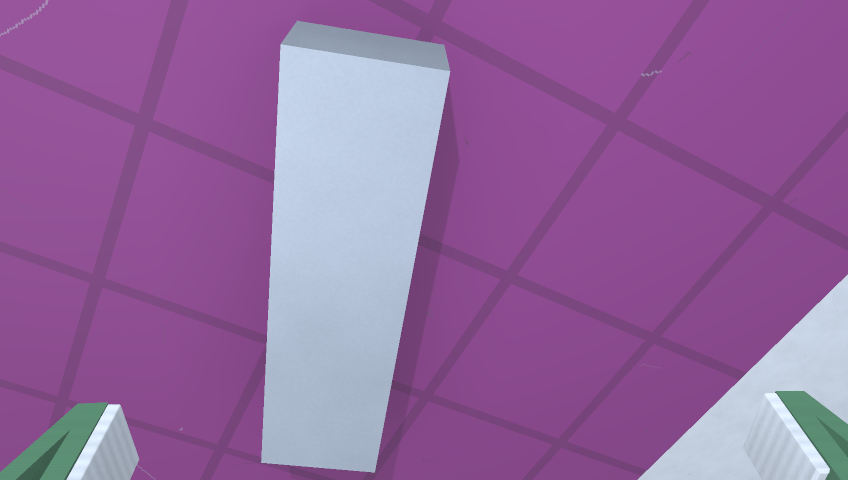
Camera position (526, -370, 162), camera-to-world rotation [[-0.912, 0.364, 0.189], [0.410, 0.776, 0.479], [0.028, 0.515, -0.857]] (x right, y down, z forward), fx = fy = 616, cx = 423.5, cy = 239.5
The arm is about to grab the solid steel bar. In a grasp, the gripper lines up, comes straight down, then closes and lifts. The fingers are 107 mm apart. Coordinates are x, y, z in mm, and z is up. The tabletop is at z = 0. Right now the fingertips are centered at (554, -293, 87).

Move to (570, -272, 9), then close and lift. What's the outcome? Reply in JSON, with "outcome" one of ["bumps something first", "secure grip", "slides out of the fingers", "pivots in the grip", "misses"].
{"outcome": "secure grip"}

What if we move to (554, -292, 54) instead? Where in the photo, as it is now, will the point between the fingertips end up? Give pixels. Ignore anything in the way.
(439, 311)

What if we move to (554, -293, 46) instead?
(435, 284)
